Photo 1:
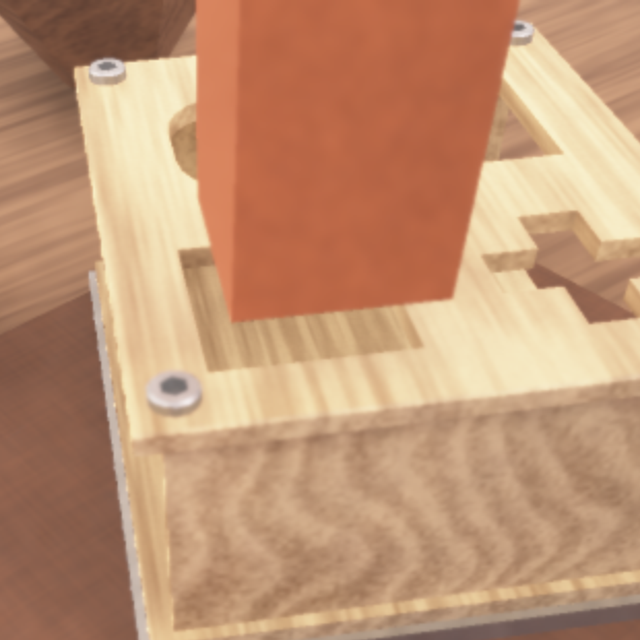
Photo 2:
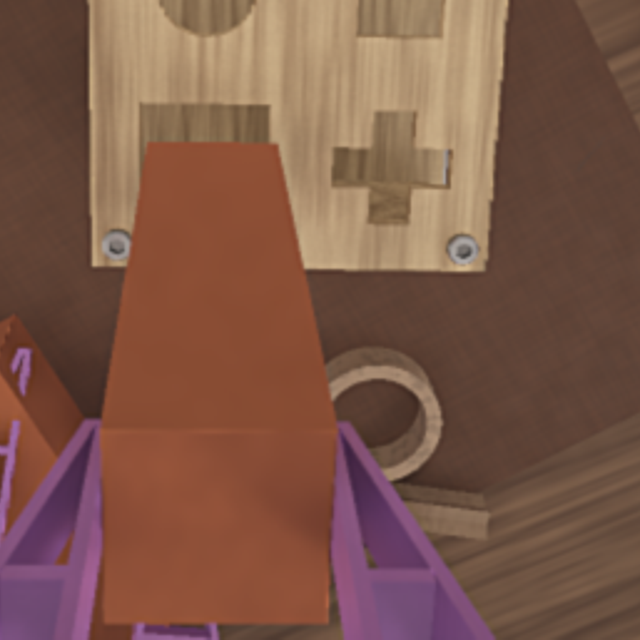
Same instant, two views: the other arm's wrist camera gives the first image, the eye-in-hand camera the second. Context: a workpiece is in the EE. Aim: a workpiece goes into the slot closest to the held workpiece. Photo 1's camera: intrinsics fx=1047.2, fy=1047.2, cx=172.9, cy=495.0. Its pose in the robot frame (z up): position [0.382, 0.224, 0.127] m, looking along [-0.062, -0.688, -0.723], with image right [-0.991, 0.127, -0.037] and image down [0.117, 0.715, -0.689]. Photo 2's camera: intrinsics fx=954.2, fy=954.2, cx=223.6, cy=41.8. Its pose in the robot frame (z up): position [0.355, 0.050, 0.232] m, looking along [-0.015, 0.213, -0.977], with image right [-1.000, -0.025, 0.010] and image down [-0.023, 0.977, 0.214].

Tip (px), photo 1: [317, 246]
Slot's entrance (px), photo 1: [293, 295]
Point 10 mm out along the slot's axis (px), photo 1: [297, 227]
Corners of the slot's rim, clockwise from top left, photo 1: [177, 249], [367, 229], [424, 347], [207, 372]
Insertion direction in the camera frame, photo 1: [0.04, 0.69, 0.72]
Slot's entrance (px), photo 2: [204, 165]
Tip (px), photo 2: [211, 202]
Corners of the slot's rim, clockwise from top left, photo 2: [139, 102], [270, 104], [267, 227], [139, 225]
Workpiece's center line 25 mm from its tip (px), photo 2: [212, 263]
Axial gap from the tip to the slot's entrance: 9.6 mm
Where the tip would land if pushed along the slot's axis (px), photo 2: [211, 184]
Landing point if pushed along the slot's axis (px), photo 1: [312, 312]
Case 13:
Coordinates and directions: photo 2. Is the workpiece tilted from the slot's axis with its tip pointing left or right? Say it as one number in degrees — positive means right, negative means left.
-1
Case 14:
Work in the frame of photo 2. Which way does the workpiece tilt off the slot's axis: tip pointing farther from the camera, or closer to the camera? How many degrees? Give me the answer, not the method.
2 deg closer
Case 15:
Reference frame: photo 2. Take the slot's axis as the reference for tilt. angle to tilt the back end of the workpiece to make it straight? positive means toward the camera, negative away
+2°
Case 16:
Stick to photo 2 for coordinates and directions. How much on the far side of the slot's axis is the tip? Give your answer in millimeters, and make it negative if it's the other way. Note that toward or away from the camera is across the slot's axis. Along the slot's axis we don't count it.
4.0
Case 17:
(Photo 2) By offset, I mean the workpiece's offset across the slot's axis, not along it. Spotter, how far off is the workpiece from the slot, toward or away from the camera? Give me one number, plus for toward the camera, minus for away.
-4.0 mm
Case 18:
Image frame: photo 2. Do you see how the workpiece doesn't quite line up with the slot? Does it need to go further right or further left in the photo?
It needs to go further left.
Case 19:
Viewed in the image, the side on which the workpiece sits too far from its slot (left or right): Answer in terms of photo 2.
Right
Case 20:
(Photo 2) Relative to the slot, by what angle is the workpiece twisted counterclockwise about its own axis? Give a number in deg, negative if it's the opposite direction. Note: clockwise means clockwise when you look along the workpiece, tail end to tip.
0
